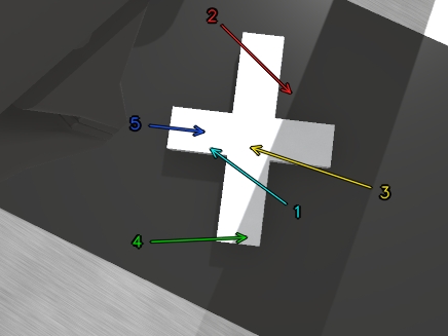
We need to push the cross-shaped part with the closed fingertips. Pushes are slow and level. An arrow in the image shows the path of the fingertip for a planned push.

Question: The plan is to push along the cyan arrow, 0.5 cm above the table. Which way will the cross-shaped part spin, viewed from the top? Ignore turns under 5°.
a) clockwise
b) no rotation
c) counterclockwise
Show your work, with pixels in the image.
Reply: The push goes from (286, 204) to (211, 149).
In the image, it goes mostly left.
The center of mass is at (251, 138).
The push's line passes below the center of mass.
Pushing left, below the center of mass, turns it clockwise.
Answer: a
